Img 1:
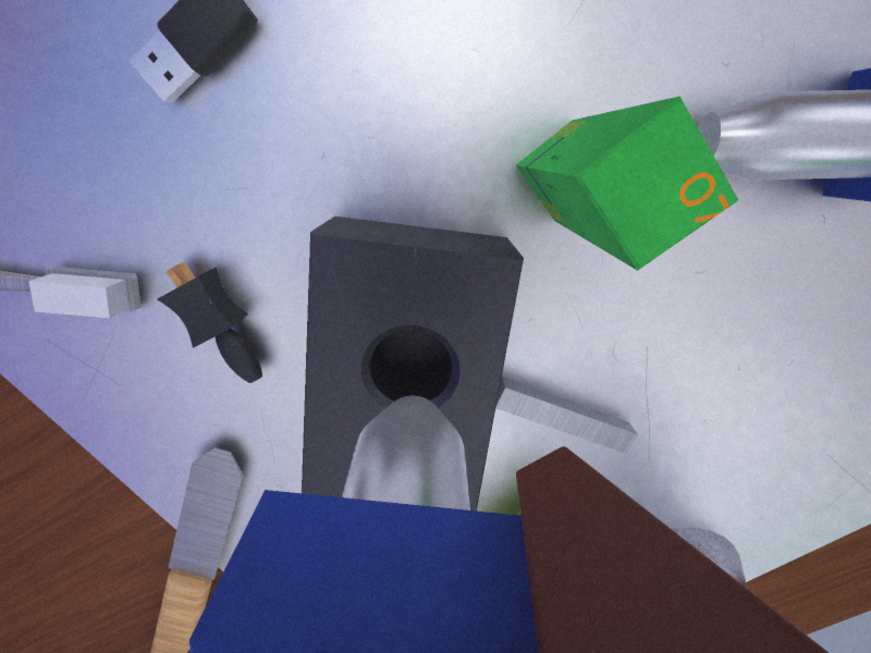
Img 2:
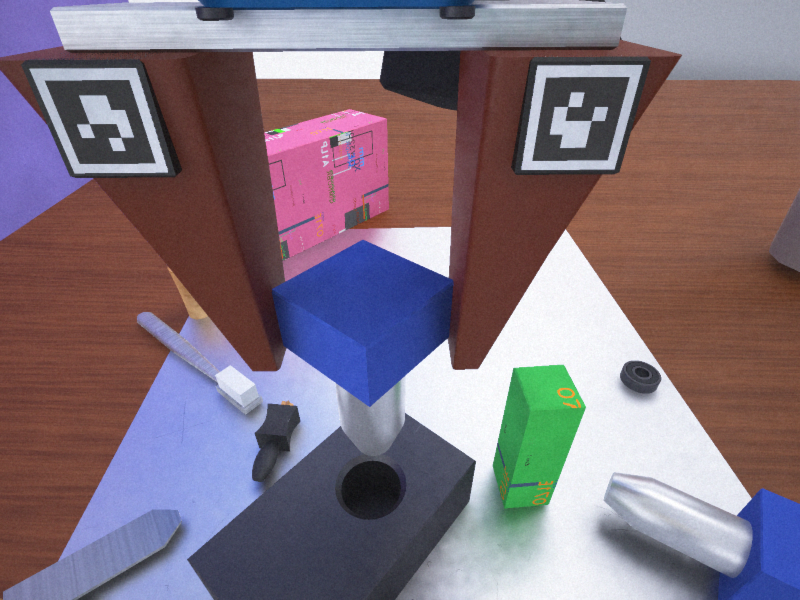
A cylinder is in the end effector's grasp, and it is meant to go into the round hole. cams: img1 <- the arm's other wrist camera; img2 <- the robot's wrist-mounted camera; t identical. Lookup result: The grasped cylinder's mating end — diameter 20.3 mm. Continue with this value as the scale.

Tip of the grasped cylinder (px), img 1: (413, 421)
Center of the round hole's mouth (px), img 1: (410, 371)
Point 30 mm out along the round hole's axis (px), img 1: (403, 434)
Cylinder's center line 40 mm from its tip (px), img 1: (399, 581)
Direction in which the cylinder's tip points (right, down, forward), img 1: [0.00, -0.34, 0.94]
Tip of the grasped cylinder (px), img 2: (374, 439)
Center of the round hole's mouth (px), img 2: (370, 484)
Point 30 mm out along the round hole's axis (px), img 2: (366, 433)
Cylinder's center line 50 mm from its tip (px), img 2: (366, 323)
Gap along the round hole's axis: 26.8 mm
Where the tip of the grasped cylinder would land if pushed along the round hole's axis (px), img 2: (377, 484)
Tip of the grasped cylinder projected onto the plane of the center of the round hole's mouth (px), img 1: (417, 367)
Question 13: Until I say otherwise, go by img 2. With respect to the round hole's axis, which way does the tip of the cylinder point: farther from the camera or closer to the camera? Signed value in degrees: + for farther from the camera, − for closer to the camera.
0.0
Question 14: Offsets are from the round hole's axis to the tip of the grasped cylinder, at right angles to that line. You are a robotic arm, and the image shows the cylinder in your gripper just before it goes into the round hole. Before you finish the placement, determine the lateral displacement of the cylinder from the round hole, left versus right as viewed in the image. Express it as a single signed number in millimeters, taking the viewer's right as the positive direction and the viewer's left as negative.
+2.2 mm
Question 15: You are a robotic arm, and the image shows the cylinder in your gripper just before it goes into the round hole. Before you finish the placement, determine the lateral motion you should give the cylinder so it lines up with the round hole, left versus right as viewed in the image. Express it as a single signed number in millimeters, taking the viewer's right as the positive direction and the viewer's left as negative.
-2.2 mm
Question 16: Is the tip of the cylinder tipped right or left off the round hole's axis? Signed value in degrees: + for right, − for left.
0.0
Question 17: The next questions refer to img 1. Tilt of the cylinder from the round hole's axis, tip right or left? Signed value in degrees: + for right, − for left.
0.0
